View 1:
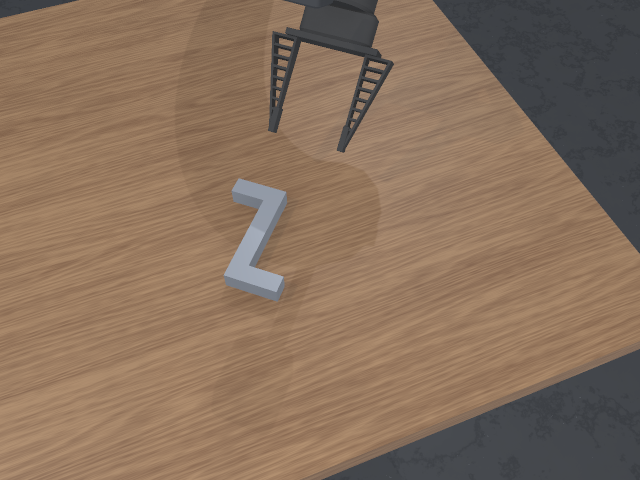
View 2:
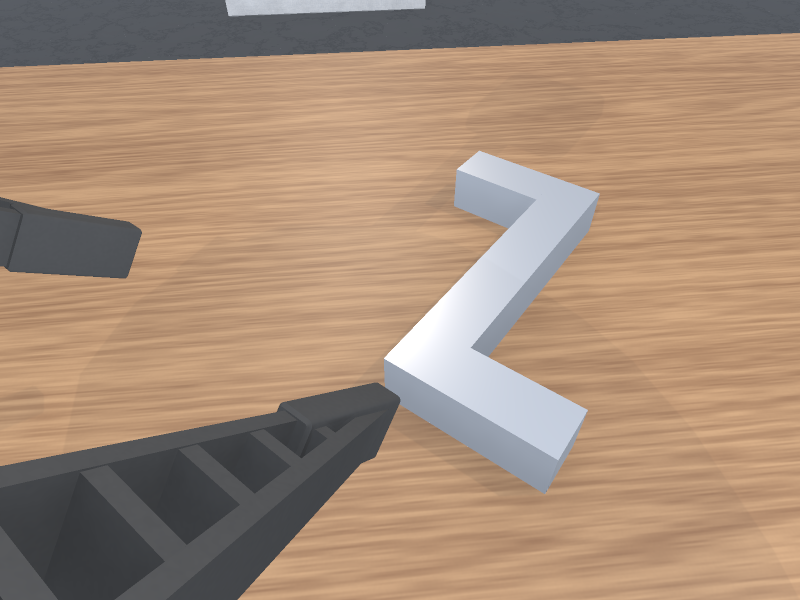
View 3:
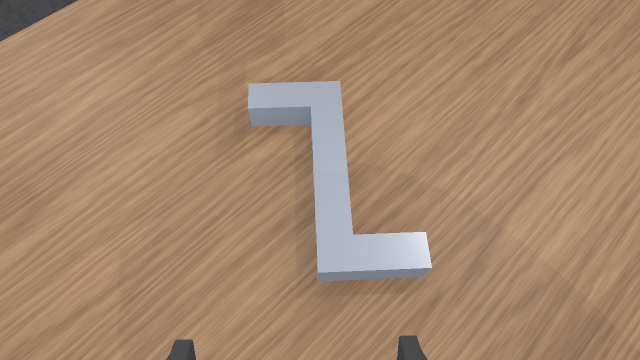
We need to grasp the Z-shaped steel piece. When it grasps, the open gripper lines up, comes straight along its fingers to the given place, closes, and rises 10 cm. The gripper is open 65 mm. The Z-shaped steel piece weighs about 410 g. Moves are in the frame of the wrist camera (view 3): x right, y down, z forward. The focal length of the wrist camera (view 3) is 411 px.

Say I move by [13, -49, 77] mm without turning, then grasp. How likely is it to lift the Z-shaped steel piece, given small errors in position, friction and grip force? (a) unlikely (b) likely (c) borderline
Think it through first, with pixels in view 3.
Open fingertips: [266, 192] and [393, 191]
Their height above the table: 9 mm
Way in: clear.
The fingers overlap it by 18 mm from their tips.
Width at the pads: 17 mm
Once gripped, the pads press on it head-on.
Weight: about 410 g
Center of mass: [329, 173]
The pads can hold that.
Answer: b
